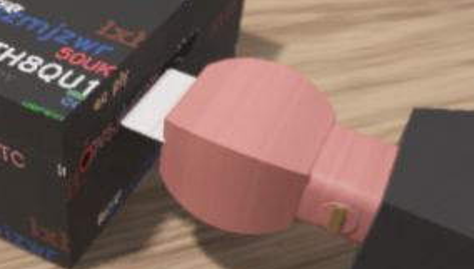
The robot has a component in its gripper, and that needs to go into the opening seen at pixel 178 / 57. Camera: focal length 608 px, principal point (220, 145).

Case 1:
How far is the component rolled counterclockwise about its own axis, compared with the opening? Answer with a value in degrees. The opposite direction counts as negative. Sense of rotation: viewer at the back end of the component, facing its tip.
0
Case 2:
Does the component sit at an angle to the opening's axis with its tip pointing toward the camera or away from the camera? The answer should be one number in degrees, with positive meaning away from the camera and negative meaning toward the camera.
0
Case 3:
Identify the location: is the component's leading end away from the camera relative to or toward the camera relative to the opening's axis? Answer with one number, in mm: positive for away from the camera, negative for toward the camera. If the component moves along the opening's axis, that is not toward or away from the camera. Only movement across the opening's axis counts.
-19.3
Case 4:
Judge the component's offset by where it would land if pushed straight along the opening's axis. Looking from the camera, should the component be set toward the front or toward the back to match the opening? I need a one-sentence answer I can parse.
It should be set toward the back.
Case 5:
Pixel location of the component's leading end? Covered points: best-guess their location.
(144, 102)
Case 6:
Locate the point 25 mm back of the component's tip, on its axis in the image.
(240, 140)
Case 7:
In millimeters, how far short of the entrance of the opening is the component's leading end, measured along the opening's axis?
2.6 mm
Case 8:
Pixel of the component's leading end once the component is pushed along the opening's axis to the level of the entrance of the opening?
(135, 99)
